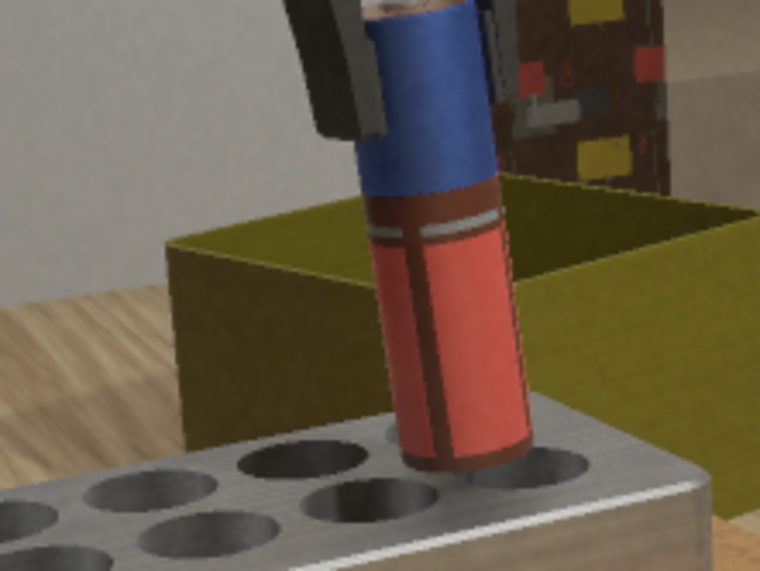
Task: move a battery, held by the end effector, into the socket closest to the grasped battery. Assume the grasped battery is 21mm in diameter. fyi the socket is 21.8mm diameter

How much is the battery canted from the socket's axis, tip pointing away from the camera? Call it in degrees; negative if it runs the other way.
0.8
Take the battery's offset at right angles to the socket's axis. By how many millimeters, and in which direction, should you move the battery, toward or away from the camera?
4.4 mm away from the camera
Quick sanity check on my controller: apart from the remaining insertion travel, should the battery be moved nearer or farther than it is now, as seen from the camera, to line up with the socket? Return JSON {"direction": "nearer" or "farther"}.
{"direction": "farther"}
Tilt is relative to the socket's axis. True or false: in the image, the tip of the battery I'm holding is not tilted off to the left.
True
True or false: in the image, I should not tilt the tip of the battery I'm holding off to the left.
False
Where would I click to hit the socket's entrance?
(521, 467)
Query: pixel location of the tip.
(468, 452)
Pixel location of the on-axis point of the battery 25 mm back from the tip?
(446, 298)
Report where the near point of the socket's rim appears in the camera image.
(523, 488)
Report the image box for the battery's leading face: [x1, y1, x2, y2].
[402, 430, 534, 474]
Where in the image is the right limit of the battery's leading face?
(535, 443)
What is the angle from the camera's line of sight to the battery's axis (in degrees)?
72.4 degrees
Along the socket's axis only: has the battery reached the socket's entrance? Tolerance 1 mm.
no
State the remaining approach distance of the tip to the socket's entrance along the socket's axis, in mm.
4.5 mm
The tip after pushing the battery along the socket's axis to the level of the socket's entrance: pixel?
(470, 479)
